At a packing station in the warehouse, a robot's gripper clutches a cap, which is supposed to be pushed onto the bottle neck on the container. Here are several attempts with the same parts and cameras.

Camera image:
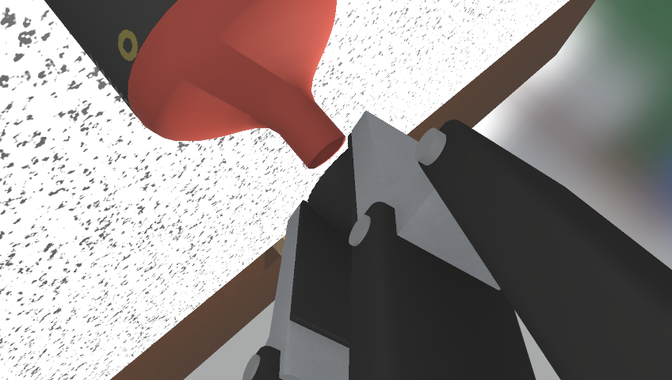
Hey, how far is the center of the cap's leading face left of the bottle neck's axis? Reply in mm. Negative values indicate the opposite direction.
1.5
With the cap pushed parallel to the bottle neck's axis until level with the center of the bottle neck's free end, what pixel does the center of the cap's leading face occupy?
[322, 157]

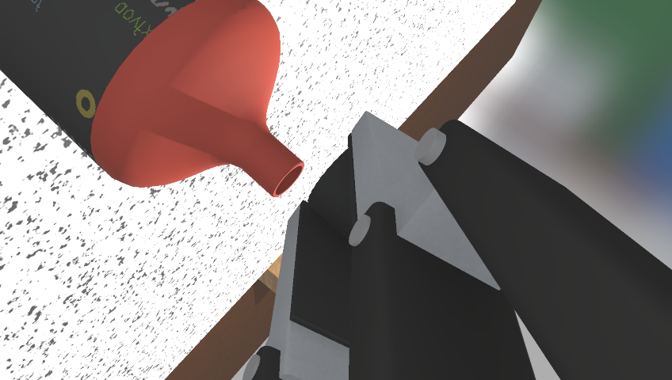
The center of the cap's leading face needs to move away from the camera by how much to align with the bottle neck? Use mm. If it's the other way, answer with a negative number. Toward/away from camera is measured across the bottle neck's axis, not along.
6.8
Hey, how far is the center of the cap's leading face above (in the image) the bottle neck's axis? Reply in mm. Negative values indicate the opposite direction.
8.0
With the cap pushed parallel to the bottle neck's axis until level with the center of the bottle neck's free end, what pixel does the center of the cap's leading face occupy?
[306, 148]

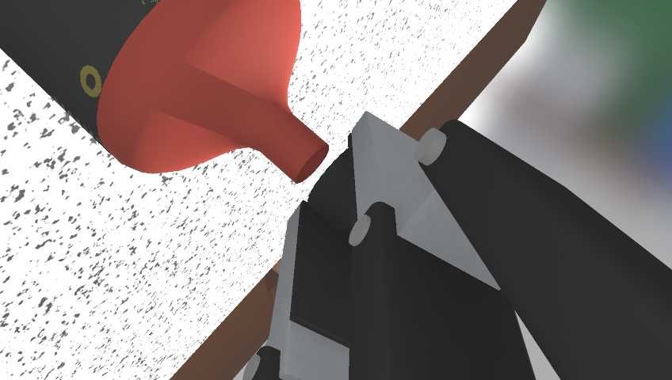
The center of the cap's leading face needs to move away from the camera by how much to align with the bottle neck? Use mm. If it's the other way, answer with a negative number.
-4.2
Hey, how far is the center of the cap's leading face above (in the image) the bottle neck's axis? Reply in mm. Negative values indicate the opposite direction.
1.8
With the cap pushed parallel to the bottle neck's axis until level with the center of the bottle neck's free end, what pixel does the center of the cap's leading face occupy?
[322, 161]

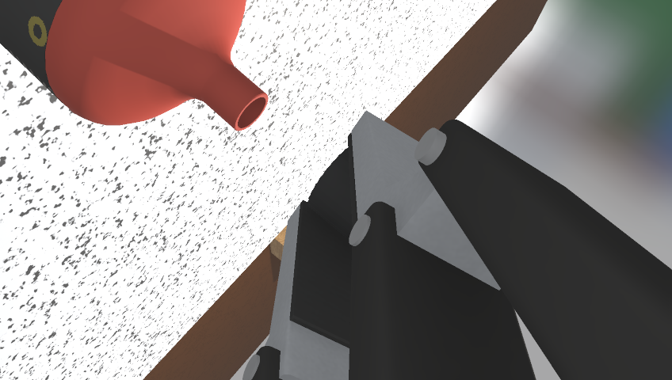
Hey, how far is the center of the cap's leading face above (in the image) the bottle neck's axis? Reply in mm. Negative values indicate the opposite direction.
1.8
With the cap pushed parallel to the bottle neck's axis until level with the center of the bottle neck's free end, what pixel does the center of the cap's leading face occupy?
[256, 106]
